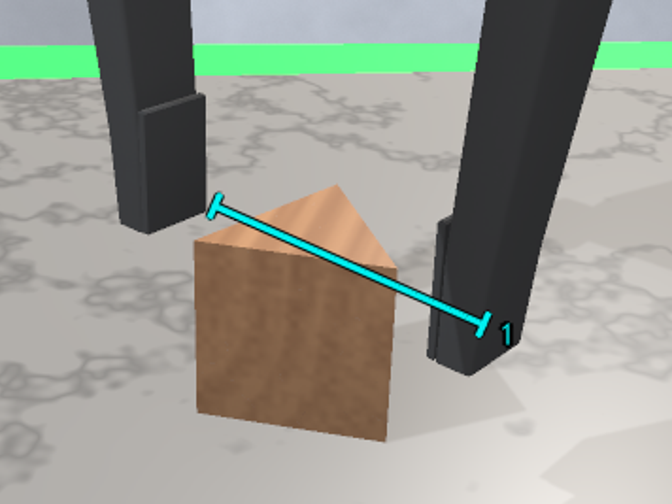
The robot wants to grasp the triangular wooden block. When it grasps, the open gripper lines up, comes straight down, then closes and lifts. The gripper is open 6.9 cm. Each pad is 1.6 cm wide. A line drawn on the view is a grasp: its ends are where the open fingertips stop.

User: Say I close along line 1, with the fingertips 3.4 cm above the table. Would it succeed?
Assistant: Yes.
